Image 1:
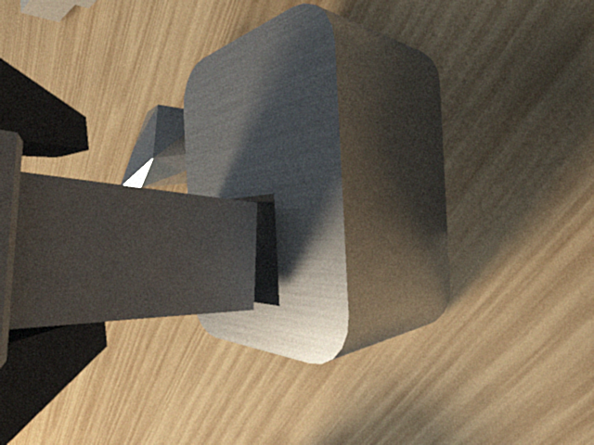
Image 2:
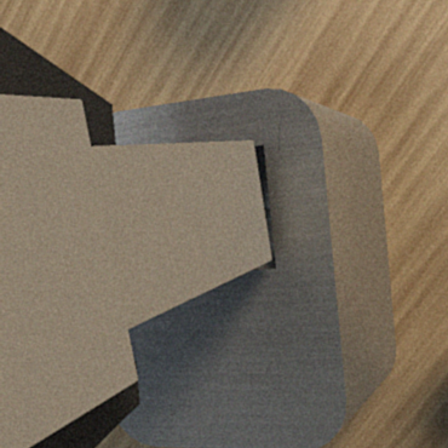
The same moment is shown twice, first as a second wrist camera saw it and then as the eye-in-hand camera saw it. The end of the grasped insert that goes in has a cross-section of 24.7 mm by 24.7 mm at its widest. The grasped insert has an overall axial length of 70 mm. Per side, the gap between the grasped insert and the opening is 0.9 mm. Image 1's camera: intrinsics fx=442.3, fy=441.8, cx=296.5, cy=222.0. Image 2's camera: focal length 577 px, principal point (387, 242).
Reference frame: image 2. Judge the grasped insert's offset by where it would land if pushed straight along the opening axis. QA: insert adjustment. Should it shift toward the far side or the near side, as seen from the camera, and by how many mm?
Far side, 1.6 mm
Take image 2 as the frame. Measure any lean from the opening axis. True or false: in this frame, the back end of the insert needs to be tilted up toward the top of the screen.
True
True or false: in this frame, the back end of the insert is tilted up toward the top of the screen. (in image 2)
False
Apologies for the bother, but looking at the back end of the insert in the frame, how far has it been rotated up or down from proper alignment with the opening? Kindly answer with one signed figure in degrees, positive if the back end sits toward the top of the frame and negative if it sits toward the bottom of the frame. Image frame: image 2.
-6°
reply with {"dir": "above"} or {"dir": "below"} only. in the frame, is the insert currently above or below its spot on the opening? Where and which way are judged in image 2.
{"dir": "above"}
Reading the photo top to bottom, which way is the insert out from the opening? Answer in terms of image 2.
Toward the top
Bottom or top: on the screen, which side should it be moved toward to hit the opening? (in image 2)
bottom
